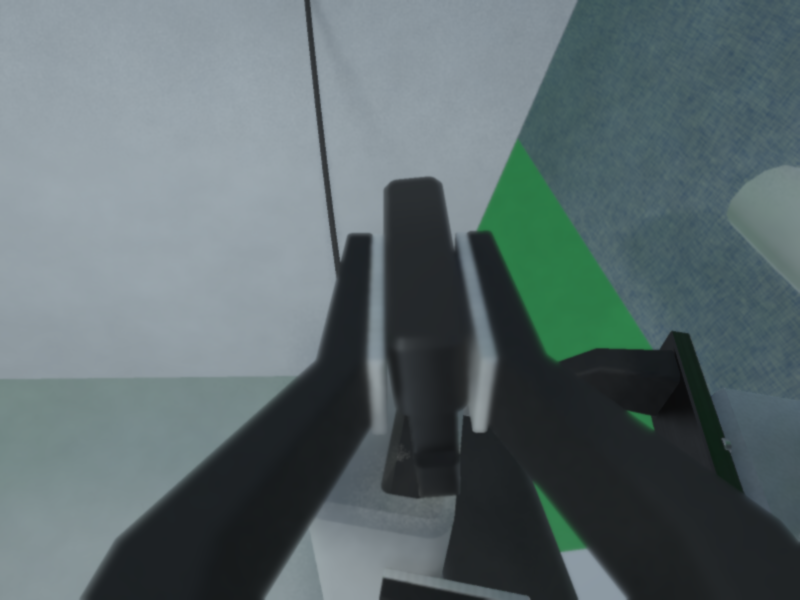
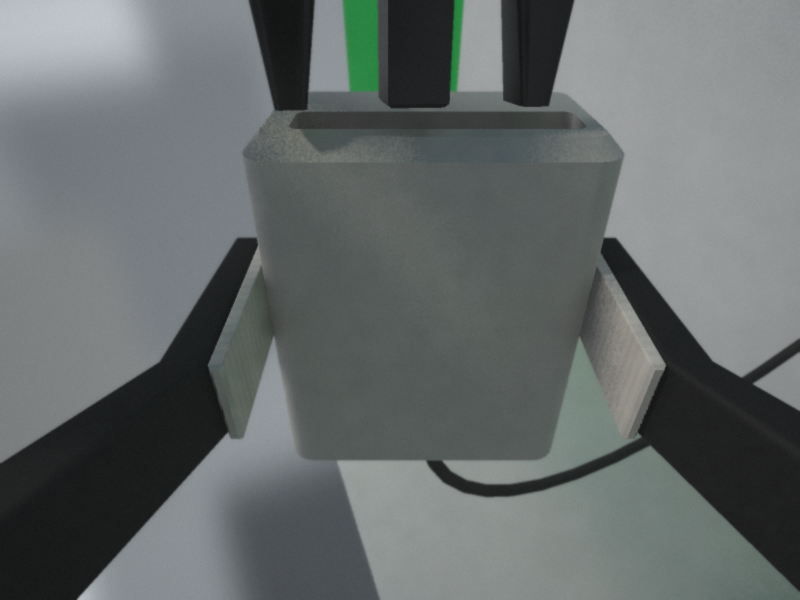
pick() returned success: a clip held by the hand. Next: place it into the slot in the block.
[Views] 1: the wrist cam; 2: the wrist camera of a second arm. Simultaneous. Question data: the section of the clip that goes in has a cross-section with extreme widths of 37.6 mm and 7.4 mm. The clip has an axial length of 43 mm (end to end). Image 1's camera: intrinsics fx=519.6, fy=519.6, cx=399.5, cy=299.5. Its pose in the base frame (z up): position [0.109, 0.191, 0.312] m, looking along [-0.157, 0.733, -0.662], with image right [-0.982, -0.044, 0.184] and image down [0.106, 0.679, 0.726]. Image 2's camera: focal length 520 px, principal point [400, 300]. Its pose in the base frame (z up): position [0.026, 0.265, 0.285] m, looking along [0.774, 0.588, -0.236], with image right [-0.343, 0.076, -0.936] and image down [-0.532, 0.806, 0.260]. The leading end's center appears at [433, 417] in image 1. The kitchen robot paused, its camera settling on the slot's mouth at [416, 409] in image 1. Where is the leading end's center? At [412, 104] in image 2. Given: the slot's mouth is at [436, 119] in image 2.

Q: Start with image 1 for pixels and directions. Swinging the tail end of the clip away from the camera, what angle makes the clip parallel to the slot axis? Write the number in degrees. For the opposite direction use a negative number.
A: -1

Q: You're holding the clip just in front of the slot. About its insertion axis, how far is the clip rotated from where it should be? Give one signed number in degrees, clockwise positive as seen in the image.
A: -11°

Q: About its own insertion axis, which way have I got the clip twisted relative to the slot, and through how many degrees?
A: Counterclockwise, through 11 degrees.

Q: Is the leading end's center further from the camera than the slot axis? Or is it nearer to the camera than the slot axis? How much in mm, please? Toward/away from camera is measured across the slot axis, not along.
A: nearer, 3.5 mm

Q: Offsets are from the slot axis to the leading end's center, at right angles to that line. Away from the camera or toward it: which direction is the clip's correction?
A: Away from the camera.

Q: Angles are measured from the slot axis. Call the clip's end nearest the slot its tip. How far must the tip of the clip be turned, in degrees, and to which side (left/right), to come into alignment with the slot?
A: 7 degrees, left

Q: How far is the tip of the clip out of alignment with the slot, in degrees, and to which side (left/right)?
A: 7 degrees, right

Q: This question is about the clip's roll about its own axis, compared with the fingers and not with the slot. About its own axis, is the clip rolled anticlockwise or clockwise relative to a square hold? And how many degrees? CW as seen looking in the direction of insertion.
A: 0°
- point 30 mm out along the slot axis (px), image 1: [425, 306]
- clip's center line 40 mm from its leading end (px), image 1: [419, 257]
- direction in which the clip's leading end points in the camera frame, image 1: [0.10, 0.75, 0.65]
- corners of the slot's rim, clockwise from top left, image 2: [297, 111], [571, 111], [590, 129], [286, 129]
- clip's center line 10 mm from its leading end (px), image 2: [414, 14]
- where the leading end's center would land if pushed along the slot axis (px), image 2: [412, 127]
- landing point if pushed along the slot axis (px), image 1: [432, 425]

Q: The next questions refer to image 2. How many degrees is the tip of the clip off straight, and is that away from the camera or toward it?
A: 7°, toward the camera

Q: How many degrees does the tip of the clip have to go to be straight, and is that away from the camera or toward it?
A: 7°, away from the camera
